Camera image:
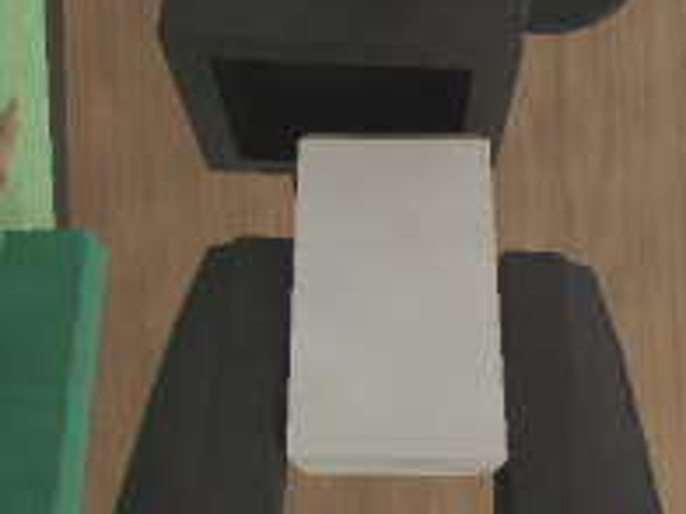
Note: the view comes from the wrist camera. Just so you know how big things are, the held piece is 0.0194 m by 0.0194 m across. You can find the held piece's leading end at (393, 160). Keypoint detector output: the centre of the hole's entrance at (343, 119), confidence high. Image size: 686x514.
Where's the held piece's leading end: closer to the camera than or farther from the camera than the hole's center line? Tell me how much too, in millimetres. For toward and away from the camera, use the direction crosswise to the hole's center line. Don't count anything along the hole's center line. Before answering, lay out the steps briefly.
Tip at (393, 160), hole at (343, 119)
Gap along the axis ≈ 1.7 mm
Pushed straight in, it lands at (393, 146)
Its miss has a component of 23.9 px farther from the camera
Scale that way ≈ 3.72 px/mm
Offset = 23.9 / 3.72 = 6.4 mm
Answer: 6.4 mm farther
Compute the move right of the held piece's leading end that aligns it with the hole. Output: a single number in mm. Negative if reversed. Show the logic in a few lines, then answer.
Tip at (393, 160), hole at (343, 119)
Gap along the axis ≈ 1.7 mm
Pushed straight in, it lands at (393, 146)
Its miss has a component of 51.3 px right
Scale that way ≈ 9.18 px/mm
Offset = 51.3 / 9.18 = 5.6 mm
Answer: -5.6
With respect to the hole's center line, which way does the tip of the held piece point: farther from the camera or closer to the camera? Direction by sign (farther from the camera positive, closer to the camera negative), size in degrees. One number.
-5
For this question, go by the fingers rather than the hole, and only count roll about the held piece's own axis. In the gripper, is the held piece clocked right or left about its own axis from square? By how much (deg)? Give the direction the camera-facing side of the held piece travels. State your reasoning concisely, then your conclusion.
Across its tip, its midline runs from (313, 160) to (473, 161)
Square in the fingers, that would run from (313, 160) to (473, 161)
So it's rolled about 0°
Answer: 0 degrees
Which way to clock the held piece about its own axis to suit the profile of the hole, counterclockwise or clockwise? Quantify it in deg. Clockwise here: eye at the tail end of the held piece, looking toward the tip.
0 degrees
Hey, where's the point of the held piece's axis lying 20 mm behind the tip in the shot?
(394, 354)
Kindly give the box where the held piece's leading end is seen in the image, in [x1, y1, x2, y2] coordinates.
[308, 134, 479, 183]
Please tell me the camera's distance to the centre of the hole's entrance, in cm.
11.0 cm
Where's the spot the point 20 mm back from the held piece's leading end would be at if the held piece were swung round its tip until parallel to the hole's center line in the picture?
(385, 351)
